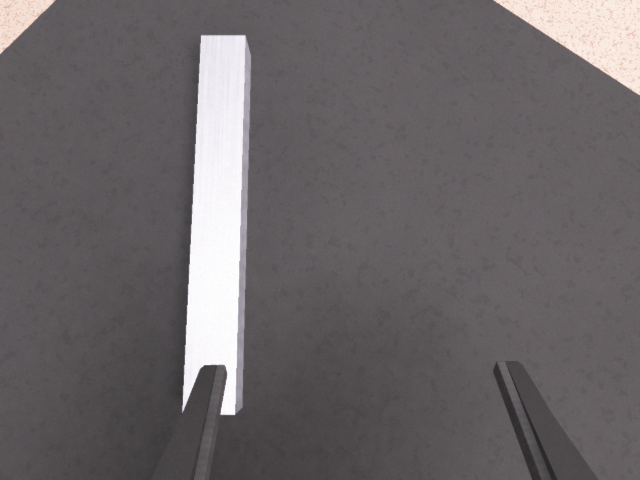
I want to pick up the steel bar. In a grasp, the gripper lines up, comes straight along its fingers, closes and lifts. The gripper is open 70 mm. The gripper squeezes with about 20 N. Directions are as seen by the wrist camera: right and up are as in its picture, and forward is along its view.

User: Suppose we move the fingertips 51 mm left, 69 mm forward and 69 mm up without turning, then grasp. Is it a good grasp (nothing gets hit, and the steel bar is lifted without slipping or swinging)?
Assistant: Yes.

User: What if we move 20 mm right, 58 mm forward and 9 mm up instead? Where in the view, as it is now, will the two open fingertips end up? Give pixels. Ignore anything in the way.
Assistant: (309, 302) and (486, 300)

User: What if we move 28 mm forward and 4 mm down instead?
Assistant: (244, 354) and (460, 352)

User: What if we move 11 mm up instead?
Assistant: (226, 325) and (493, 322)
